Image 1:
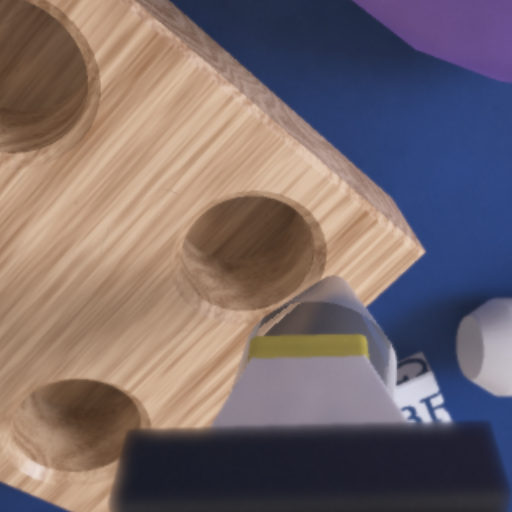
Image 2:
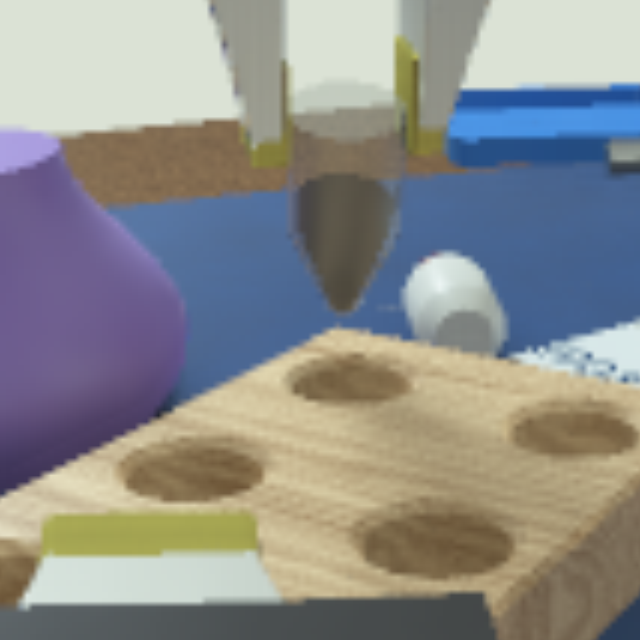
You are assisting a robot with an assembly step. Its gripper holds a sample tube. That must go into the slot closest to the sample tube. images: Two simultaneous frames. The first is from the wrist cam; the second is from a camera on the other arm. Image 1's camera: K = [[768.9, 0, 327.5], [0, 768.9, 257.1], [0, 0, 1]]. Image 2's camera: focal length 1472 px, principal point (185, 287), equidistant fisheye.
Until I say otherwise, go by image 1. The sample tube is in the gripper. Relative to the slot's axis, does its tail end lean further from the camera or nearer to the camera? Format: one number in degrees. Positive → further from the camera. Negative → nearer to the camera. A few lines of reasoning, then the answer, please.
Tip at (334, 289)
10 mm back along its center line: (328, 321)
If it were straight, that would be at (347, 322)
The difference has a component of 4.2 px nearer to the camera
At about 4.66 px/mm, that's 4.2 / 4.66 = 0.9 mm
Its tail end leans asin(0.9 / 10) = 5° that way, so its tip points further from the camera
So: -5
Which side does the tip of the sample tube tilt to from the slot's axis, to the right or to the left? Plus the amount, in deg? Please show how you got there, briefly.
Tip at (334, 289)
10 mm back along its center line: (328, 321)
If it were straight, that would be at (347, 322)
The difference has a component of 18.2 px to the left
At about 5.92 px/mm, that's 18.2 / 5.92 = 3.1 mm
Its tail end leans asin(3.1 / 10) = 18° that way, so its tip points to the right
So: 18° right
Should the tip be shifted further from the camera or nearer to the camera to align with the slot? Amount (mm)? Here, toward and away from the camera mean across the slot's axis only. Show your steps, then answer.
Image 1: tip at (334, 289), slot at (250, 261)
Image 2: tip at (341, 307), slot at (352, 378)
Let g be the gap along the axis, d the offset away from image 1's camera, and s the offset to the right in image 1
s ≈ 13.0 mm
In image 1 it looks 8.6 mm out along the axis: 0.53 g + 0.84 d - 0.07 s = 8.6
In image 2 it looks 15.5 mm out along the axis: 0.93 g + 0.15 d + 0.33 s = 15.5
Solving: g = 11.4 mm, d = 4.1 mm
So: 4.1 mm nearer
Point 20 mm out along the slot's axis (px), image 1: (266, 323)
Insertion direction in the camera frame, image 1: [-0.21, -0.51, 0.83]
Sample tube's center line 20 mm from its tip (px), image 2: (343, 231)
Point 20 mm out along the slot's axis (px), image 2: (349, 288)
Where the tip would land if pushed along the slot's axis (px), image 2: (343, 356)
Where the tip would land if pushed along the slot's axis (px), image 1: (320, 257)
